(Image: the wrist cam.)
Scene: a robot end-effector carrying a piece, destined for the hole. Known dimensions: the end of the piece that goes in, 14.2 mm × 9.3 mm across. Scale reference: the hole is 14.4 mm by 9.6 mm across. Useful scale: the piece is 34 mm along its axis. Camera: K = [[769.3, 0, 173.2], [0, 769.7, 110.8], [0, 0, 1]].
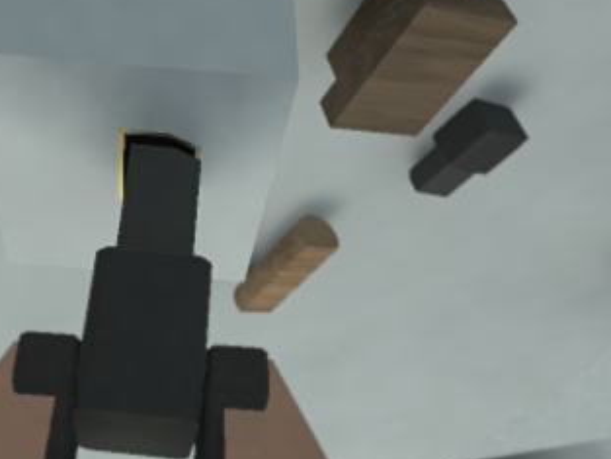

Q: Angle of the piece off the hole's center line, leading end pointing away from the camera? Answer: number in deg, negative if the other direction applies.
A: -4.1
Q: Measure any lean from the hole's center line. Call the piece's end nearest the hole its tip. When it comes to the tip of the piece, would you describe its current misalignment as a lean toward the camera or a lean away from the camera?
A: Toward
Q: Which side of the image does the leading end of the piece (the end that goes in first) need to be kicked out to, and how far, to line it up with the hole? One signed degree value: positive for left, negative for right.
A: 1.6°
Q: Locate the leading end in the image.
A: [164, 175]
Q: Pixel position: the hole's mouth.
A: [158, 168]
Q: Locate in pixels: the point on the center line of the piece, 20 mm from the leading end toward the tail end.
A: [148, 314]
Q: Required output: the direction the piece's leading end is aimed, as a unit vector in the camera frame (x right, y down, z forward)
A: [0.09, -0.80, 0.59]
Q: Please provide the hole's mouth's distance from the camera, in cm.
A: 10.6 cm
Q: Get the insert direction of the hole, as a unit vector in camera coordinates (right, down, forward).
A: [0.06, -0.76, 0.65]
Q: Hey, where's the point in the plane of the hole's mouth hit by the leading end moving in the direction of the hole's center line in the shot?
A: [164, 170]
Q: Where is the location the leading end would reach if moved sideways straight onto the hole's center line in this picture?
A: [157, 173]
